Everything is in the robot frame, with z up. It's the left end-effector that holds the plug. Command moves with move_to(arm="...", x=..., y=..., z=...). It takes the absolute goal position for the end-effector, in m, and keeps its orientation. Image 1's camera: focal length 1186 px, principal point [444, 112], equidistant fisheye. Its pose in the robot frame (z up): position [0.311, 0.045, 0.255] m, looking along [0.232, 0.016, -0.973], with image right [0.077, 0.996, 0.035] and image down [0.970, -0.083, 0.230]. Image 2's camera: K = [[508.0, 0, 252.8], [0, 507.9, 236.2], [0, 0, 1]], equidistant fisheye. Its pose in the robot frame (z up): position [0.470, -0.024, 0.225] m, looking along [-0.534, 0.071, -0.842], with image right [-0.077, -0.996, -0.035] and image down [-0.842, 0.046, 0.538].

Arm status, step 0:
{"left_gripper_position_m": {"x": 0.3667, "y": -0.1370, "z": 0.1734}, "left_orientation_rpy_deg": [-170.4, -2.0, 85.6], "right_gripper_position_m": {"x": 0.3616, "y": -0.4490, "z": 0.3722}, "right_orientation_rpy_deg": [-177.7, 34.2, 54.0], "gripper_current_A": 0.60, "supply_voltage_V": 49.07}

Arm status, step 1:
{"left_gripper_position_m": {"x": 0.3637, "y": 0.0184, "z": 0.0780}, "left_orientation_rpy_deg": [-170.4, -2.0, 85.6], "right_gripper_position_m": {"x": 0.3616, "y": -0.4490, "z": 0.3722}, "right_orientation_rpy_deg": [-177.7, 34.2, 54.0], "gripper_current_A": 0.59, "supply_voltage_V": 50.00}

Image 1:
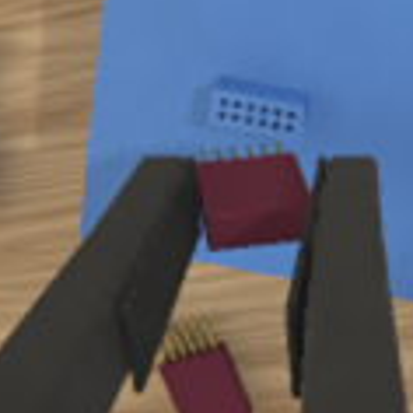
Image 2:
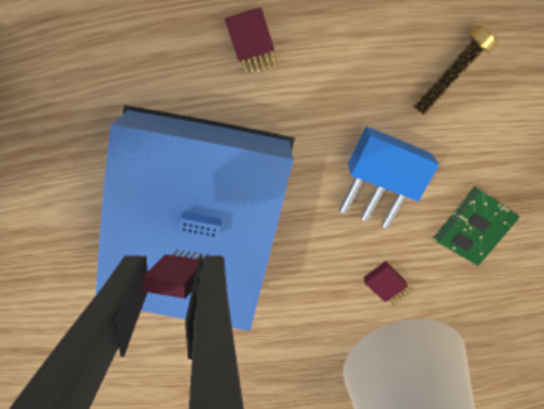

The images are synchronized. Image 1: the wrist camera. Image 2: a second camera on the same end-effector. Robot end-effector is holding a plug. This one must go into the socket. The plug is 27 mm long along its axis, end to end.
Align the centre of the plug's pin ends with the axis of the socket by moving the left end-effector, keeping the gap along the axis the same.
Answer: move_to(arm="left", x=0.3646, y=0.0180, z=0.0779)

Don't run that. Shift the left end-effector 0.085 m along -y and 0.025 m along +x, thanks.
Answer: move_to(arm="left", x=0.3887, y=-0.0666, z=0.0780)
